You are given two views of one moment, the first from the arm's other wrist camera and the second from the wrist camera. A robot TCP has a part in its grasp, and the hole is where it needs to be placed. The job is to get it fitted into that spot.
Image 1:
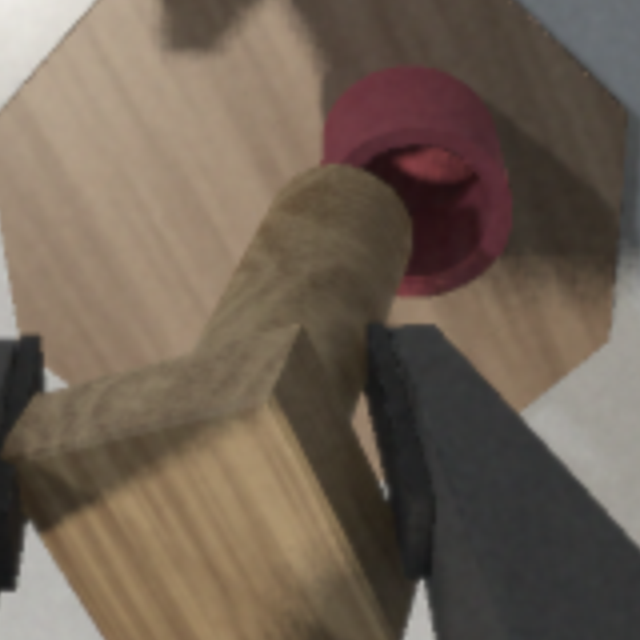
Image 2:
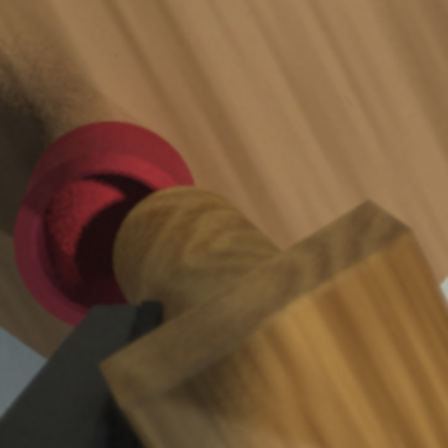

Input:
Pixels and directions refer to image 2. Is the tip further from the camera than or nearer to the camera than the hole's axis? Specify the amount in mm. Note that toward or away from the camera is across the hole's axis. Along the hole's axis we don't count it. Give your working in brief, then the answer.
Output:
Image 2: tip at [179, 249], hole at [108, 245]
Image 1: tip at [344, 222], hole at [416, 215]
Let g be the gap along the axis, d the offset away from image 2's camera, and s the offset to the right in image 2
s ≈ 7.6 mm
In image 2 it looks -0.4 mm out along the axis: 0.29 g + 0.95 d - 0.08 s = -0.4
In image 1 it looks -0.1 mm out along the axis: 0.48 g - 0.85 d - 0.21 s = -0.1
Solving: g = 2.3 mm, d = -0.5 mm
=> 0.5 mm nearer
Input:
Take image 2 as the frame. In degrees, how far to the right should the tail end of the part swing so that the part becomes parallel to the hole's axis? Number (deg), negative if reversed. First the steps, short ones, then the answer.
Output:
Tip at [179, 249]
50 mm back along its center line: [328, 433]
If it were straight, that would be at [188, 446]
The difference has a component of 139.9 px to the right
At about 13.54 px/mm, that's 139.9 / 13.54 = 10.3 mm
Its tail end leans asin(10.3 / 50) = 12° that way, so its tip points to the left
=> -12
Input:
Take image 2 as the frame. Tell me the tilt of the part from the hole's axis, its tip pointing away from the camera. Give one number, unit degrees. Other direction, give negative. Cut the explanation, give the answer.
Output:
1
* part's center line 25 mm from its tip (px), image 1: [286, 353]
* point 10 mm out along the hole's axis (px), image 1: [421, 264]
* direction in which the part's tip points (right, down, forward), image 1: [0.33, -0.56, 0.76]
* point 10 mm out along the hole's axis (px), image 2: [104, 273]
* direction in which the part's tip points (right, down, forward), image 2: [-0.26, -0.34, 0.90]
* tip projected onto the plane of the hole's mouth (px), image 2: [178, 243]
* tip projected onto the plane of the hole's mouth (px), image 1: [344, 211]
